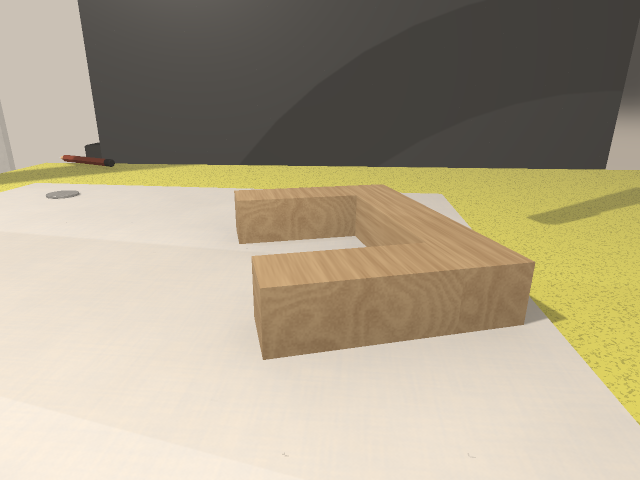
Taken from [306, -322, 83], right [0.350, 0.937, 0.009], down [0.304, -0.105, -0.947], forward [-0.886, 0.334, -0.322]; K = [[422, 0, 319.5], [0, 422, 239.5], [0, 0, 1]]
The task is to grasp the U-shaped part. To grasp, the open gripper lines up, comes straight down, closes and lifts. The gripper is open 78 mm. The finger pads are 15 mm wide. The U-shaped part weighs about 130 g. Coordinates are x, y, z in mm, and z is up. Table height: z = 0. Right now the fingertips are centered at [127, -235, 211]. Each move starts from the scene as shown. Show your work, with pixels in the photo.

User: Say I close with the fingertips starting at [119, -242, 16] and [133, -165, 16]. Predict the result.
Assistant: Open fingertips: [338, 235] and [480, 228]
Their height above the table: 16 mm
Way in: clear.
The fingers overlap it by 10 mm from their tips.
Width at the pads: 29 mm
Once gripped, the pads press on it head-on.
Weight: about 130 g
Center of mass: [364, 239], 25 mm horizontally from the middle of where it's gripped
The pads can hold that.
Answer: It's held firmly, and lifts cleanly.

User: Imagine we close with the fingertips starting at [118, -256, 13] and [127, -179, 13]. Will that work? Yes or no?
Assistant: Open fingertips: [310, 244] and [450, 233]
Their height above the table: 13 mm
Way in: clear.
The fingers overlap it by 13 mm from their tips.
Width at the pads: 28 mm
Once gripped, the pads press on it head-on.
Weight: about 130 g
Center of mass: [364, 239], 26 mm horizontally from the middle of where it's gripped
The pads can hold that.
Answer: Yes

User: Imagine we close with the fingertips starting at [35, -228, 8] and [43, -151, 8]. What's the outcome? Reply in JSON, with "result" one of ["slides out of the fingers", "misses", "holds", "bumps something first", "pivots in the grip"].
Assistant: Open fingertips: [309, 209] and [411, 203]
Their height above the table: 8 mm
Way in: clear.
Between the pads: nothing. They close 5 mm to the side of it.
Answer: {"result": "misses"}

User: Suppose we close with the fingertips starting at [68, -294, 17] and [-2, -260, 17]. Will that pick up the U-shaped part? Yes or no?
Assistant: Open fingertips: [219, 216] and [252, 188]
Their height above the table: 17 mm
Way in: clear.
The fingers overlap it by 9 mm from their tips.
They only catch its edge, so the first finger pushes it aside.
Answer: No

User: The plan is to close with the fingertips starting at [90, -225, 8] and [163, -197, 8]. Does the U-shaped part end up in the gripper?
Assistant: Open fingertips: [345, 231] and [465, 271]
Their height above the table: 8 mm
Way in: a finger hits the U-shaped part at [476, 232].
Answer: No
